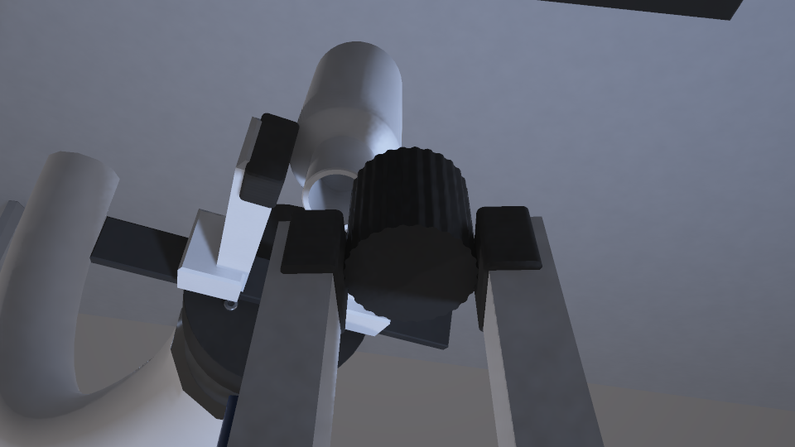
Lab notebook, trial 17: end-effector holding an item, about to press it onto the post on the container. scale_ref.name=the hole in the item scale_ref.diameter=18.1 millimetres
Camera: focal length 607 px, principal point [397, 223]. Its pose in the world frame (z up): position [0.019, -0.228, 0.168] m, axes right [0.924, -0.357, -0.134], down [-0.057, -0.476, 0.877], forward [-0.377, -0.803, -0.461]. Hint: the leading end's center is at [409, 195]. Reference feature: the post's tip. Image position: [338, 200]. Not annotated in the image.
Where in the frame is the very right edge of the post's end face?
[374, 203]

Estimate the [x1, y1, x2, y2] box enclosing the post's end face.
[301, 168, 374, 230]

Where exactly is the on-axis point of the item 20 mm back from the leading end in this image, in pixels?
[410, 263]

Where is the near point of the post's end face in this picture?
[339, 168]

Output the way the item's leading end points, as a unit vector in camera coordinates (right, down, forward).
[0.01, -0.64, 0.77]

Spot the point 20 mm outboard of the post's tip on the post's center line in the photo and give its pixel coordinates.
[329, 253]

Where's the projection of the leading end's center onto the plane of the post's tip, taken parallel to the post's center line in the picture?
[408, 170]

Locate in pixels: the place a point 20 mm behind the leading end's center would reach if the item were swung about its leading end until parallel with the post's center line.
[410, 254]

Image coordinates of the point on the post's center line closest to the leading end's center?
[333, 226]

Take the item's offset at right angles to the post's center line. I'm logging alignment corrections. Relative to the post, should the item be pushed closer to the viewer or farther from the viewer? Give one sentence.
It should be pushed farther from the viewer.

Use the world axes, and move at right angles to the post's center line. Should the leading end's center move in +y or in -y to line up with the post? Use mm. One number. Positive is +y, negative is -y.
-1

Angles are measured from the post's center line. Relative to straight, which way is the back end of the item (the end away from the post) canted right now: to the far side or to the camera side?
Far side

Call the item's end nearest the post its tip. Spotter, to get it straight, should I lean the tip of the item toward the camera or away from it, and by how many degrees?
Away from the camera, 6°

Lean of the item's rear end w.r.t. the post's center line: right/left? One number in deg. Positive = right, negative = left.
+1

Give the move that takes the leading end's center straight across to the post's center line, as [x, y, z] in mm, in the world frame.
[-16.5, -0.8, 5.7]

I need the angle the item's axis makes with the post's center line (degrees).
6 deg
